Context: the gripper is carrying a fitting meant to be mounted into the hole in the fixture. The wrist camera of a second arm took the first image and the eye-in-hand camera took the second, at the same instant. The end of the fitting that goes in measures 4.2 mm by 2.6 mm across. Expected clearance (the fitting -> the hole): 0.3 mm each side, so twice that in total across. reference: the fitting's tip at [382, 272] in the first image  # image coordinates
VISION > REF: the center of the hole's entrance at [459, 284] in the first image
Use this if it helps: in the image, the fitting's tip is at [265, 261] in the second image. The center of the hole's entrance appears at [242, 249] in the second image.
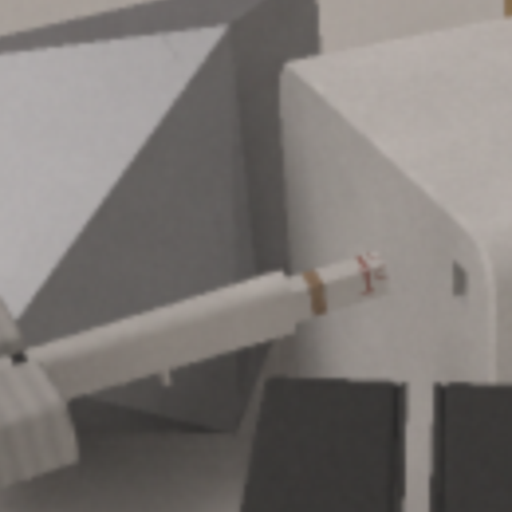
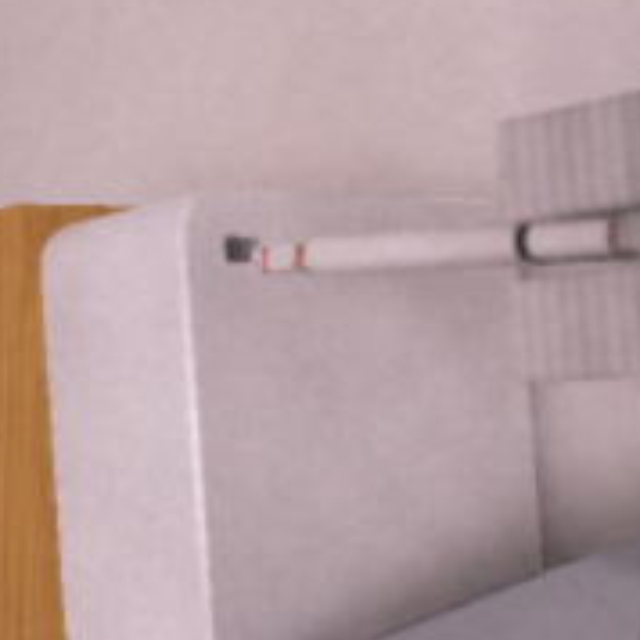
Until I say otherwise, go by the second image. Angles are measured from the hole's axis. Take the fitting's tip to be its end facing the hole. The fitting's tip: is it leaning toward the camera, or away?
toward
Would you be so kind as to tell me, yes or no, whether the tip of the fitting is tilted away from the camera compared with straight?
No
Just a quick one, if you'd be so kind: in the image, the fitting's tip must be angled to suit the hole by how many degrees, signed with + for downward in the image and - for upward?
+4°
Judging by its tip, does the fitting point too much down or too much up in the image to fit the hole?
up
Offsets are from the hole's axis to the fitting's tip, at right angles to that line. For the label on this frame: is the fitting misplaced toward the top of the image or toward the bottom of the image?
Bottom
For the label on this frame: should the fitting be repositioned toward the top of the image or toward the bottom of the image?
Top
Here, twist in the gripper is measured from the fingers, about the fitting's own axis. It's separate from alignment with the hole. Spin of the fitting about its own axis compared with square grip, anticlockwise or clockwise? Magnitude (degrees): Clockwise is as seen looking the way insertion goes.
Clockwise, 8°
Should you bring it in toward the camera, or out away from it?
Out away from it
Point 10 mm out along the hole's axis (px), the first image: [378, 305]
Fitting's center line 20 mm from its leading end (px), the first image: [210, 324]
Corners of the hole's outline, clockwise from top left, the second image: [224, 236], [258, 236], [260, 262], [226, 263]
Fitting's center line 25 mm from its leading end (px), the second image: [424, 251]
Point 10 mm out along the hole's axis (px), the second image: [291, 240]
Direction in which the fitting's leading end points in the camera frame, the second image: [-0.82, 0.03, 0.58]
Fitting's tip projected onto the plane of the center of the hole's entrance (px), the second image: [225, 268]
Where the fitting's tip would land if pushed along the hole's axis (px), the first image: [450, 255]
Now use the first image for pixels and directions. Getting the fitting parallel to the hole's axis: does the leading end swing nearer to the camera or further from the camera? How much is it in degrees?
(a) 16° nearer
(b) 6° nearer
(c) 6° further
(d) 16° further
c
